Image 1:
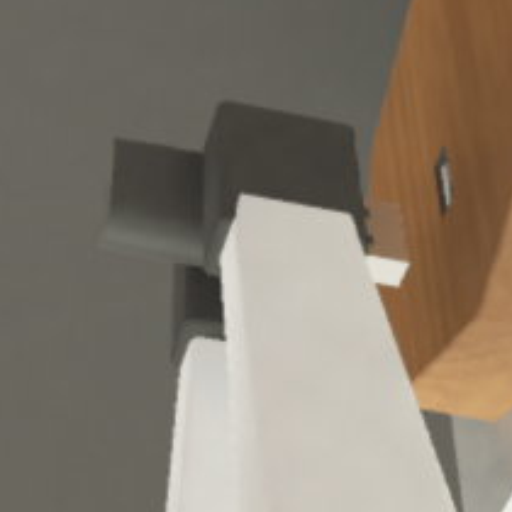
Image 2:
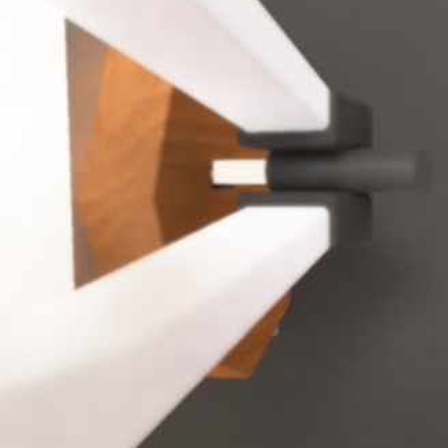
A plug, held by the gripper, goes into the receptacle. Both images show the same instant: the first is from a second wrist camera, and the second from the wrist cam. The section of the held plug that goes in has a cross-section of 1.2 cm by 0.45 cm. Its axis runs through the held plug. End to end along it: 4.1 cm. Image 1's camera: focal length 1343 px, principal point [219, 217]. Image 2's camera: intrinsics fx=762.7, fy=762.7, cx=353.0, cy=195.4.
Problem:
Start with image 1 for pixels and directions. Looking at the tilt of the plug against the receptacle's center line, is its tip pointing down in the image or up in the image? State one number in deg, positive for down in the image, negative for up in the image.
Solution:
-0.6

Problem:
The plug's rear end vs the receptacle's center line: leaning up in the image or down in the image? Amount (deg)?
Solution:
0.6° down

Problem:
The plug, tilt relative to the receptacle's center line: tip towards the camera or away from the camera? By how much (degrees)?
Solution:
3.2° away

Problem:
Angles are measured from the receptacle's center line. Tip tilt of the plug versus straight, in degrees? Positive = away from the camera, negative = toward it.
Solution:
+3.2°

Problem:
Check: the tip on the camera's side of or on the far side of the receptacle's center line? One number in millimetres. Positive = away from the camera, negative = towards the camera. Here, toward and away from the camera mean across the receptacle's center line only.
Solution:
-11.7

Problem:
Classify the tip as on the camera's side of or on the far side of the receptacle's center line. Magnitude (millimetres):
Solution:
11.7 mm to the camera's side

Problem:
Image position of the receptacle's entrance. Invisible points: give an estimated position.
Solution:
[443, 181]

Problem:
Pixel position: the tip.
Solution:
[399, 245]

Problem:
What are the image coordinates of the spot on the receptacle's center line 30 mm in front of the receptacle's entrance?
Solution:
[242, 139]

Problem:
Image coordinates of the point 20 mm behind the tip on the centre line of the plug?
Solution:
[258, 218]

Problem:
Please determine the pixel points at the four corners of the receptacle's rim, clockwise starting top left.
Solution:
[444, 142], [452, 195], [441, 221], [433, 167]

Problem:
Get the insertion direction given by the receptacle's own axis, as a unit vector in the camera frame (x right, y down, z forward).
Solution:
[0.97, 0.19, 0.12]

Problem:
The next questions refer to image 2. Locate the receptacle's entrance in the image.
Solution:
[223, 177]

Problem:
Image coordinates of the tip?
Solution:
[226, 172]

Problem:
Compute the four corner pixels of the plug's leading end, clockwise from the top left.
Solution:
[212, 160], [239, 162], [239, 184], [212, 183]

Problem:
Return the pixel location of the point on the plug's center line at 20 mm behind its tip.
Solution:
[320, 172]

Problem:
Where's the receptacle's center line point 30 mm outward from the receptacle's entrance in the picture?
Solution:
[353, 173]

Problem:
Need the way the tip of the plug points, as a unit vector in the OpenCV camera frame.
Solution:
[-0.96, 0.00, 0.29]

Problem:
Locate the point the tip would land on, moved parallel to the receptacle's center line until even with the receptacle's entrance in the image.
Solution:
[192, 174]

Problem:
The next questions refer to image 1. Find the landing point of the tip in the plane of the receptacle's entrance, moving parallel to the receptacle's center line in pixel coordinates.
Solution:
[451, 255]
